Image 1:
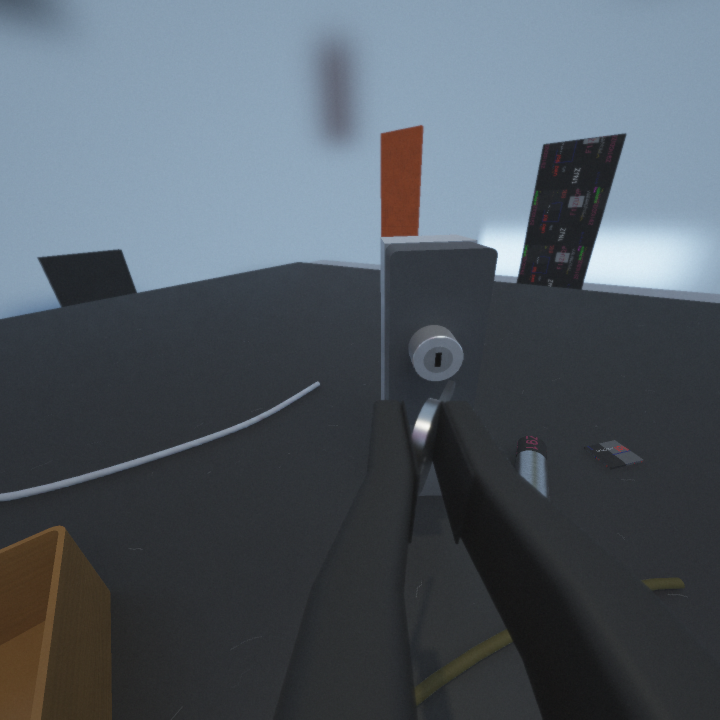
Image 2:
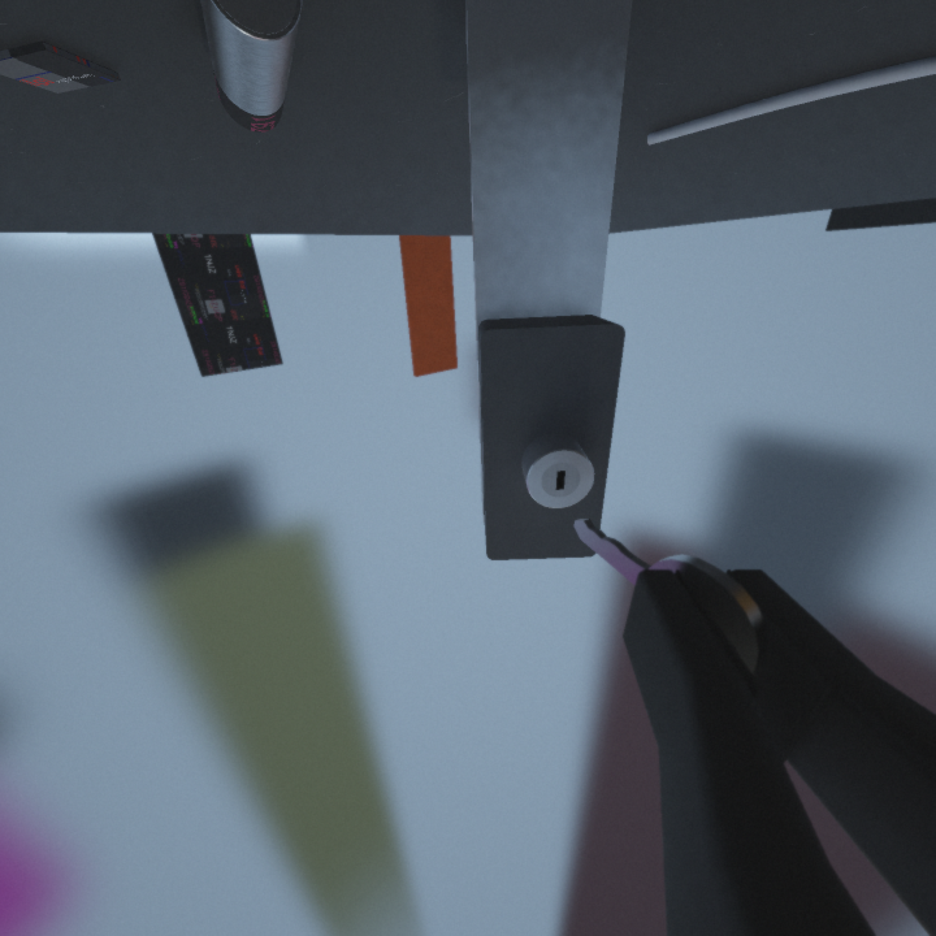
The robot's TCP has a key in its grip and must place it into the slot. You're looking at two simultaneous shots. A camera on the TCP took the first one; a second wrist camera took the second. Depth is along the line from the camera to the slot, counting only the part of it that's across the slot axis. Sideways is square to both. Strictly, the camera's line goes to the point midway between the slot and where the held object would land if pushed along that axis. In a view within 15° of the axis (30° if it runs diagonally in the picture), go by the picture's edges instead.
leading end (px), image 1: (452, 384)
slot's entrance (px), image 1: (438, 359)
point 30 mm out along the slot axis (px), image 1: (458, 400)
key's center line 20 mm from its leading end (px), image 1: (438, 414)
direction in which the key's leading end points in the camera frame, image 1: [0.45, -0.38, 0.81]
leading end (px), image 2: (577, 522)
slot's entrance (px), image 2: (560, 480)
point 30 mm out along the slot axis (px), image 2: (586, 538)
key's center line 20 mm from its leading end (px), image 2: (635, 569)
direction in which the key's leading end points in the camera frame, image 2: [-0.44, -0.42, 0.79]
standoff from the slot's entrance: 21.8 mm
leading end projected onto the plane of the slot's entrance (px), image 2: (560, 483)
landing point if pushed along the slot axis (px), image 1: (438, 357)
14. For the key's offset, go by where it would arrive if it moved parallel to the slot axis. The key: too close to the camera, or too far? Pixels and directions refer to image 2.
Too far
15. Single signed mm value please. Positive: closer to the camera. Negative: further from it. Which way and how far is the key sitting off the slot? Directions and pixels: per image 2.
-0.9
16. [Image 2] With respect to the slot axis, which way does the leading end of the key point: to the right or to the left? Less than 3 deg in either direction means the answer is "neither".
left
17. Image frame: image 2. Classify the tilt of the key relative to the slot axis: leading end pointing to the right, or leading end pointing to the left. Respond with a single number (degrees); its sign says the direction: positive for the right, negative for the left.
-23
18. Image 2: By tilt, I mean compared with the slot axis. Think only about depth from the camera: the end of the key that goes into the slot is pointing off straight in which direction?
Toward the camera
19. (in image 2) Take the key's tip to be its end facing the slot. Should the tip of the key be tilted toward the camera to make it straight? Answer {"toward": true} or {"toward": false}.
{"toward": false}
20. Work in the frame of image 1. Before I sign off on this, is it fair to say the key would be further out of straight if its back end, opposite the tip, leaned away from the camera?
No
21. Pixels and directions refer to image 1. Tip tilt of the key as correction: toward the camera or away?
As correction, the tip should be tilted 15° toward the camera.
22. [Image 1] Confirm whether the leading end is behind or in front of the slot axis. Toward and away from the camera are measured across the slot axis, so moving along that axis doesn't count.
in front
